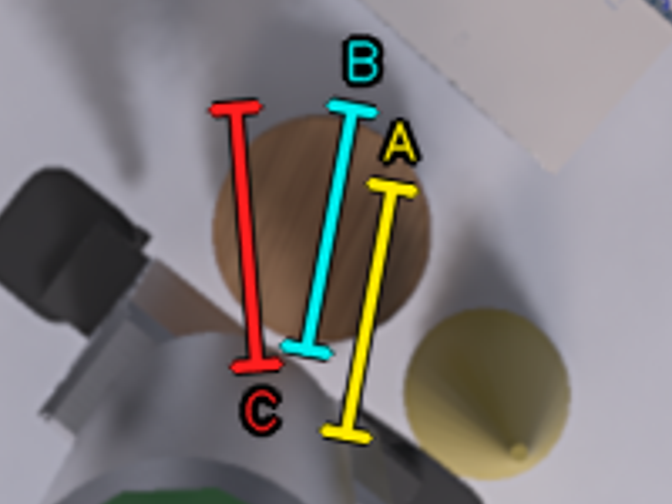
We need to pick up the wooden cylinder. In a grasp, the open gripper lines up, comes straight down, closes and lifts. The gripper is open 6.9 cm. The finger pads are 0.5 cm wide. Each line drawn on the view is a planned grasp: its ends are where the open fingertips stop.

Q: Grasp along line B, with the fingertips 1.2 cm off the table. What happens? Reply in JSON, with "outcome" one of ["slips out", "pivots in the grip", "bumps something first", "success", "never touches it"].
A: {"outcome": "success"}
